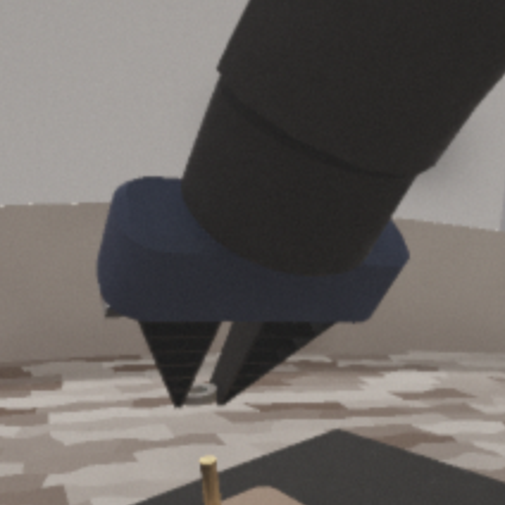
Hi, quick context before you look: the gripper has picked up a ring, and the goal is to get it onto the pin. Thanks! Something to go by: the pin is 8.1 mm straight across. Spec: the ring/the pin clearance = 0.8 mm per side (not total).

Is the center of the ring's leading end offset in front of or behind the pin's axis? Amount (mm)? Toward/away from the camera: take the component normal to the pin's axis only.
Can't tell exactly from this view: probably between 1.0 mm in front and 10.0 mm behind. A closer look or another angle would help.
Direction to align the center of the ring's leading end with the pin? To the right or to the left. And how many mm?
1.6 mm right
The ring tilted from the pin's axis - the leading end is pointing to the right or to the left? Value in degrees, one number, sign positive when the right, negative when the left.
0
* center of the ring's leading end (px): (198, 399)
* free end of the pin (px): (207, 459)
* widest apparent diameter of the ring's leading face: 38 px
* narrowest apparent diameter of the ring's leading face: 14 px
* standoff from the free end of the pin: 29.1 mm
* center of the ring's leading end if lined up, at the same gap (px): (201, 403)
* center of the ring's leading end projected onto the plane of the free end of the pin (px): (203, 455)
